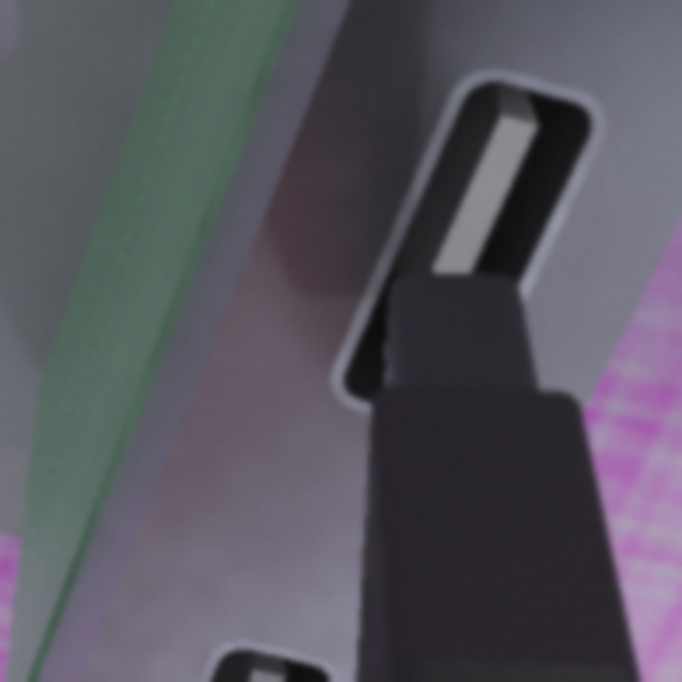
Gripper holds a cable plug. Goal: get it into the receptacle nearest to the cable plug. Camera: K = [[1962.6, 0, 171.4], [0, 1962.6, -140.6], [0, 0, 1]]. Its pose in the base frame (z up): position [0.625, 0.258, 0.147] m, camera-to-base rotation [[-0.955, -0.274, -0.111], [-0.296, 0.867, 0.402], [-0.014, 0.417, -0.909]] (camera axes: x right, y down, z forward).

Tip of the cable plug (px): (444, 442)
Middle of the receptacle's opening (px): (463, 256)
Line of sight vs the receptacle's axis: 37°
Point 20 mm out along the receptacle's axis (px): (516, 520)
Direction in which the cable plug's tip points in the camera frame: [0.05, -0.38, 0.92]
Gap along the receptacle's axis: 7.6 mm
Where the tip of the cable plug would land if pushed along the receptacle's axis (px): (429, 349)
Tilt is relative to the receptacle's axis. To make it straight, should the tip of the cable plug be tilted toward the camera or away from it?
The tip should be tilted 3° toward the camera.
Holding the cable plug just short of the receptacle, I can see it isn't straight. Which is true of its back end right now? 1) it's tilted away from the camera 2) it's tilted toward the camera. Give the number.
2
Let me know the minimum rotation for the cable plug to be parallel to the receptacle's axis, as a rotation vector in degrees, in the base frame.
[-1, -3, 0]
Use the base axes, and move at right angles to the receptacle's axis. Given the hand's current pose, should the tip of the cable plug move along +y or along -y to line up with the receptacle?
-y
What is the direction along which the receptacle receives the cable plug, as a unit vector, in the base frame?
[0.00, 0.00, -1.00]
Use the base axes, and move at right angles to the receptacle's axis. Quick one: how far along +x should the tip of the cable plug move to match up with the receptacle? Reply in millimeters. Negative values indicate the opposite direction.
0.4
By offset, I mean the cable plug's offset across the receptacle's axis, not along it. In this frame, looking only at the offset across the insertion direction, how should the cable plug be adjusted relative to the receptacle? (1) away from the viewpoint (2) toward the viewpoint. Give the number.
2
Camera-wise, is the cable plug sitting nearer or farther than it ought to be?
farther
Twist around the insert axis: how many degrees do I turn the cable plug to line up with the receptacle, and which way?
17°, clockwise
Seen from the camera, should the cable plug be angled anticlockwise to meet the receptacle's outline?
No
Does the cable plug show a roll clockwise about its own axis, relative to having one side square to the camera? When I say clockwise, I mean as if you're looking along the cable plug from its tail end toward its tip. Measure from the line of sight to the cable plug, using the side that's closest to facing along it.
Yes
